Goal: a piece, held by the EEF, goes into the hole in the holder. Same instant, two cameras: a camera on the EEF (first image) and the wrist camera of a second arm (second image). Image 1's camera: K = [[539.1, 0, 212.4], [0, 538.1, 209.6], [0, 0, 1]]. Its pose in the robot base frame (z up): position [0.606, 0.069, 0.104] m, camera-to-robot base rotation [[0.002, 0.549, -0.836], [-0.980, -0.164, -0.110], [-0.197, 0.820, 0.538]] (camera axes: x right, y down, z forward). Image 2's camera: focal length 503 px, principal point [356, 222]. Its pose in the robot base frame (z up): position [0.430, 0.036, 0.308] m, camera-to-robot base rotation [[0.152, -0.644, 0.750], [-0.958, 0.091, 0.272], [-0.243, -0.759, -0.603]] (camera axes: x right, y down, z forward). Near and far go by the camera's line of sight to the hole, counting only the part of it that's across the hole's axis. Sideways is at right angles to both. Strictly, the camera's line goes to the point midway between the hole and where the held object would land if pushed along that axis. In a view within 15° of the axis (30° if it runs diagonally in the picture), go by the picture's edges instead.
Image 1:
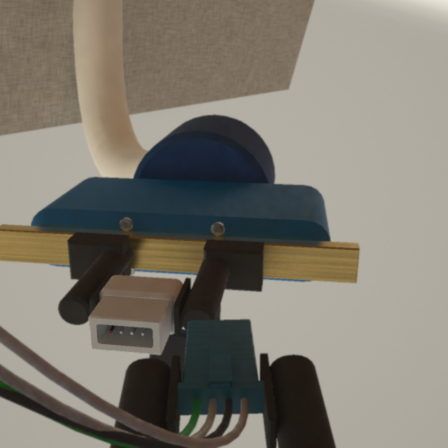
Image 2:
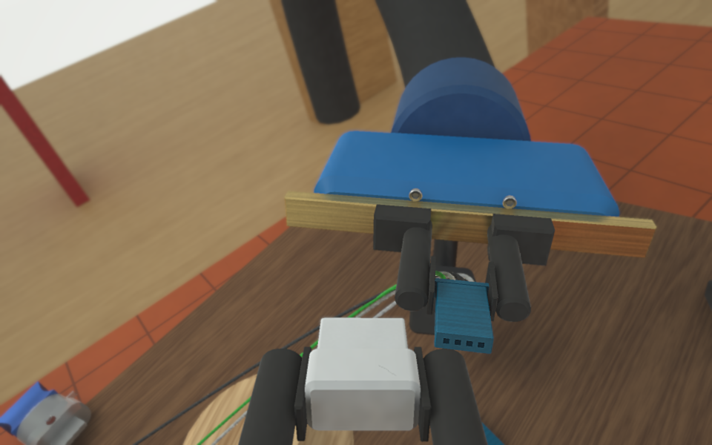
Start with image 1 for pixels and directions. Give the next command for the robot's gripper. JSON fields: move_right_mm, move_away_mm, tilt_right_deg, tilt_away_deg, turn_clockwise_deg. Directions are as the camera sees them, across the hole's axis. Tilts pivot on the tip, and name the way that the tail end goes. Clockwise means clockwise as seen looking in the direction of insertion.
{"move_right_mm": -21.5, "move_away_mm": 18.1, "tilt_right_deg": -7, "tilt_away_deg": 5, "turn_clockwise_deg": 2}
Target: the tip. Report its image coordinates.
[219, 329]
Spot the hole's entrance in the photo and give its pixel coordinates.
[124, 336]
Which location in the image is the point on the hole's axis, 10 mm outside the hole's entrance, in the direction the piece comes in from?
[112, 357]
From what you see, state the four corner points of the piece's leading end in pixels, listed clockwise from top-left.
[187, 320], [250, 318], [250, 338], [188, 340]
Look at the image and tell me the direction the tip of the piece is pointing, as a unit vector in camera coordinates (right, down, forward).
[0.00, -0.29, 0.96]
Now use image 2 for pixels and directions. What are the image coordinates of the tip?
[463, 343]
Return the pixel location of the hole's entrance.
[362, 334]
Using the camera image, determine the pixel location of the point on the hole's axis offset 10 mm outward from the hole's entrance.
[362, 310]
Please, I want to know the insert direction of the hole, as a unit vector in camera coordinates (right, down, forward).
[-0.01, 0.43, -0.90]
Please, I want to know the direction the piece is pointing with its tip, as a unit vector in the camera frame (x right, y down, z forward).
[-0.16, 0.40, -0.90]
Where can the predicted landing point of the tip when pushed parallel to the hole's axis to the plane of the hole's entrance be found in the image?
[469, 364]
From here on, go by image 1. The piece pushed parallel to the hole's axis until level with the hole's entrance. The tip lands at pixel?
[223, 312]
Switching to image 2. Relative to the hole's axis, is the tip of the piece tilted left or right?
Left
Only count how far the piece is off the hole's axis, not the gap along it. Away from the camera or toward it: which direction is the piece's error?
Away from the camera.
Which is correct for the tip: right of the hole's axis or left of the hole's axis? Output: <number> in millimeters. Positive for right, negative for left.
25
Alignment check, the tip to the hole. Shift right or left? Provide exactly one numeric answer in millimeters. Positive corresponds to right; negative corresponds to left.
-25
